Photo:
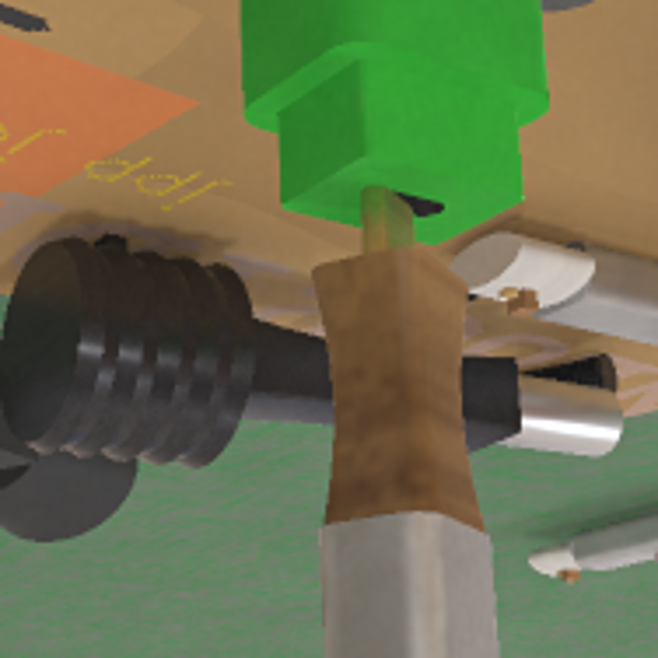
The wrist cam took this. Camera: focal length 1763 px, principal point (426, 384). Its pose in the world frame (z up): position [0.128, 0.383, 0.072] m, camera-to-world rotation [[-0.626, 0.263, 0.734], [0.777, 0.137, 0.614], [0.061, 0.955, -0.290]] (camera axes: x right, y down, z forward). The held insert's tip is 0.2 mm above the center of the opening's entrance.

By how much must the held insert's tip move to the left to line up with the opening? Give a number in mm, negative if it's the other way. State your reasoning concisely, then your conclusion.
Tip at (386, 200), opening at (403, 203)
Gap along the axis ≈ 0.2 mm
Pushed straight in, it lands at (386, 197)
Its miss has a component of 16.7 px to the left
Scale that way ≈ 17.07 px/mm
Offset = 16.7 / 17.07 = 1.0 mm
So: -1.0

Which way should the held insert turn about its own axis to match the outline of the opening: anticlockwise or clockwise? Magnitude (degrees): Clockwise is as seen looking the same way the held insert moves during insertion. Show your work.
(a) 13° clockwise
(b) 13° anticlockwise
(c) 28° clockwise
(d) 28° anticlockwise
Across its tip, its midline runs from (373, 203) to (399, 197)
Matched to the opening, that would run from (377, 205) to (395, 195)
So it's rolled about 28° clockwise
So: d

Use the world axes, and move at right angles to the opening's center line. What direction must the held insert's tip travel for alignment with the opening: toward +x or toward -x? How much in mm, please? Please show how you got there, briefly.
Move to the right ≈ 1.0 mm, along [-0.63, 0.77, 0.00]
Move further from the camera ≈ 1.0 mm, along [0.77, 0.63, 0.00]
x: 1.0 × -0.63 + 1.0 × 0.77 = 0.1 mm
So: 0.1 mm +x

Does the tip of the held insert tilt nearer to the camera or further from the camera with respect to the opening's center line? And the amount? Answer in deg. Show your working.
Tip at (386, 200)
20 mm back along its center line: (406, 536)
If it were straight, that would be at (406, 536)
The difference has a component of 0.0 px nearer to the camera
At about 3.8 px/mm, that's 0.0 / 3.8 = 0.0 mm
Its tail end leans asin(0.0 / 20) = 0° that way
So: 0°

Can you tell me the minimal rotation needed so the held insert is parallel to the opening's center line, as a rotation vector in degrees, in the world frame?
[0, 0, 0]

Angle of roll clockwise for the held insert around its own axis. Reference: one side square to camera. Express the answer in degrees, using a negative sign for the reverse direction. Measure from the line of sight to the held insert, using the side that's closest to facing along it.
-24

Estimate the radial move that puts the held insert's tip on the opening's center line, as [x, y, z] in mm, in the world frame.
[0.1, 1.4, 0.0]

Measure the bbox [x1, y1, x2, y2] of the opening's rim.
[361, 189, 445, 216]

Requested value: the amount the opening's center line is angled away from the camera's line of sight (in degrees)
67

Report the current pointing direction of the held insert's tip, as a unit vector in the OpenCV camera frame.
[-0.06, -0.95, 0.29]

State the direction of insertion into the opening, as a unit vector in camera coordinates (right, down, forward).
[-0.06, -0.95, 0.29]

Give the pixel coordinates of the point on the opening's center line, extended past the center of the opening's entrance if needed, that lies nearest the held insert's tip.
(403, 205)
